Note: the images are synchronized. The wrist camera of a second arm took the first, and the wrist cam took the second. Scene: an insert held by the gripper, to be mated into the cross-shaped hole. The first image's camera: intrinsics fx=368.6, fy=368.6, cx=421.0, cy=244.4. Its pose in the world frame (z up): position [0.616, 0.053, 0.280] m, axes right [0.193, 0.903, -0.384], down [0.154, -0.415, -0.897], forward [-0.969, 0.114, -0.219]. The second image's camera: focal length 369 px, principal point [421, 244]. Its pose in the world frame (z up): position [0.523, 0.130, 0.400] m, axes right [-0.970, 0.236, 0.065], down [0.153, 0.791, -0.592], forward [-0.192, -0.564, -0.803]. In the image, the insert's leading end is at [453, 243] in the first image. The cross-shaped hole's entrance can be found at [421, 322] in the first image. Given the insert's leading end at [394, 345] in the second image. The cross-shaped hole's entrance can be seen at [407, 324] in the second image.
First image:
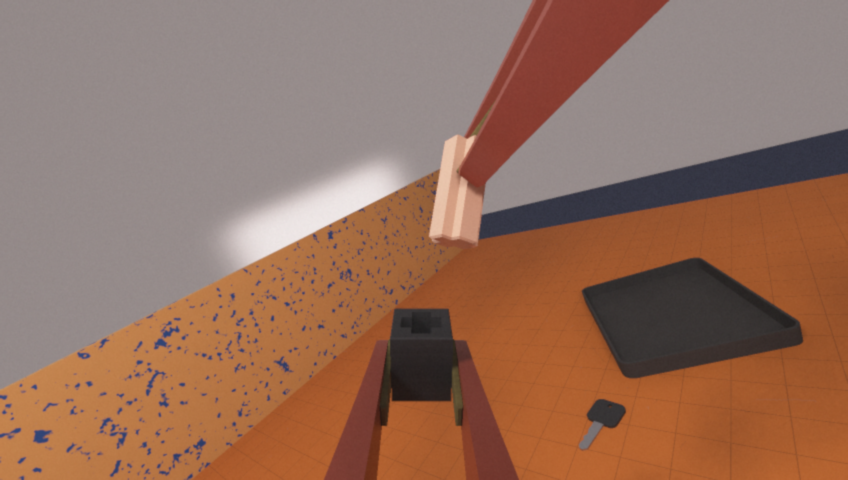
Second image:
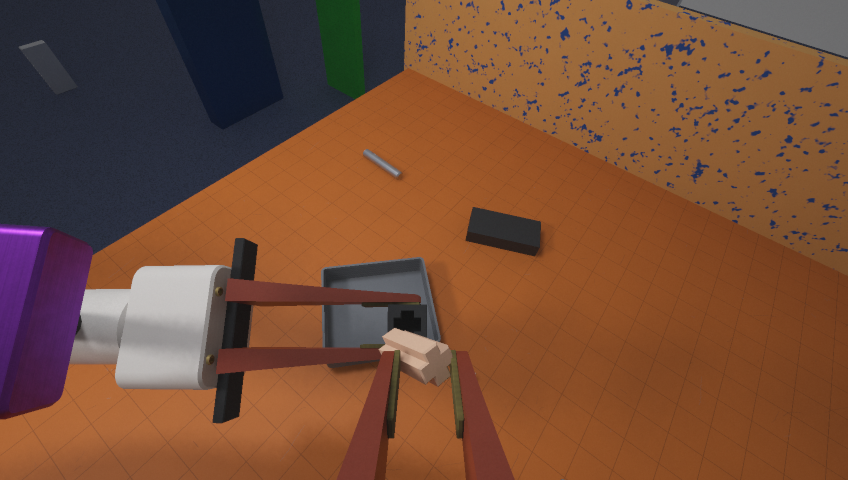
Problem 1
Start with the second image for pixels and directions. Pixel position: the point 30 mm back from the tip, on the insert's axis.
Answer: [433, 363]
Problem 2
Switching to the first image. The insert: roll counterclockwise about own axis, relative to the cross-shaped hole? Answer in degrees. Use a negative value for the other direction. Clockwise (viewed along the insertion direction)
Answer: 30.9
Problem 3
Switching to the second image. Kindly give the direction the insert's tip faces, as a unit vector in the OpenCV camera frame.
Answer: [-0.51, 0.04, 0.86]
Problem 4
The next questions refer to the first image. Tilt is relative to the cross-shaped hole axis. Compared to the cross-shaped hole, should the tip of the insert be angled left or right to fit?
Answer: Right.
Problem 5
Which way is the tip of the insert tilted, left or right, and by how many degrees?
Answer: Left, 8.2 degrees
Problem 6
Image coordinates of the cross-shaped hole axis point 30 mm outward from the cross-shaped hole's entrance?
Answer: [421, 236]
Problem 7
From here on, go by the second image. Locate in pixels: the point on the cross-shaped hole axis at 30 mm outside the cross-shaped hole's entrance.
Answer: [403, 322]
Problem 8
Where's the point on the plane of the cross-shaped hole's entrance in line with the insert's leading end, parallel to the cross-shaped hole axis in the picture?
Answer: [399, 344]
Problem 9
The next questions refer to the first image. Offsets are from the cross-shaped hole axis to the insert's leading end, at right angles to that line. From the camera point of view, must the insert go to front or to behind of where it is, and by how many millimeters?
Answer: To behind, 3.3 mm
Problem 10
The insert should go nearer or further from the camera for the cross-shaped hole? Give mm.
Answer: Further, 3.3 mm.
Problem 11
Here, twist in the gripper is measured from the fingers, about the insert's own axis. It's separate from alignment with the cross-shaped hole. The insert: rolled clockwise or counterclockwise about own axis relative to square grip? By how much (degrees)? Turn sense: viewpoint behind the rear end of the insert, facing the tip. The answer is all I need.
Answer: counterclockwise, 27.8°
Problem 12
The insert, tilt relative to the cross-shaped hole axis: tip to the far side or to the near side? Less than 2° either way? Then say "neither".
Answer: near side
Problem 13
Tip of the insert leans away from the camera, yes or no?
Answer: No
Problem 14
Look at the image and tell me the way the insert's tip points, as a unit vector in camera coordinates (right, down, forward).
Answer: [-0.17, 0.96, -0.22]
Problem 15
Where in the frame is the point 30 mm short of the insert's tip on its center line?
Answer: [466, 153]
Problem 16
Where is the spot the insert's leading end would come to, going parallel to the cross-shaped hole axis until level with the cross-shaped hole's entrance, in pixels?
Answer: [450, 328]
